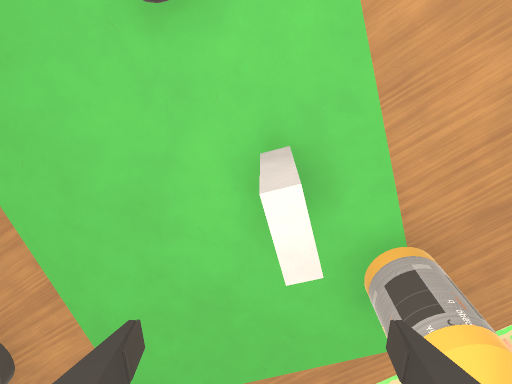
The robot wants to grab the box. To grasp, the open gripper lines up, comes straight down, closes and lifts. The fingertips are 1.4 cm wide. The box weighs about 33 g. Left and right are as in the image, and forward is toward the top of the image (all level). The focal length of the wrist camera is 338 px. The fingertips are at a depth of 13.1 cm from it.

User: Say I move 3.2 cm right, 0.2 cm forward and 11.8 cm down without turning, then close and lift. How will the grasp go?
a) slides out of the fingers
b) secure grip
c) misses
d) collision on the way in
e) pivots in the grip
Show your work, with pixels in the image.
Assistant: Open fingertips: [242, 206] and [376, 205]
Their height above the table: 4.1 cm
Way in: clear.
The fingers overlap it by 4.3 cm from their tips.
Width at the pads: 3.3 cm
Once gripped, the pads press on it head-on.
Weight: about 33 g
Center of mass: [288, 208], 0.1 cm horizontally from the middle of where it's gripped
The pads can hold that.
Answer: b
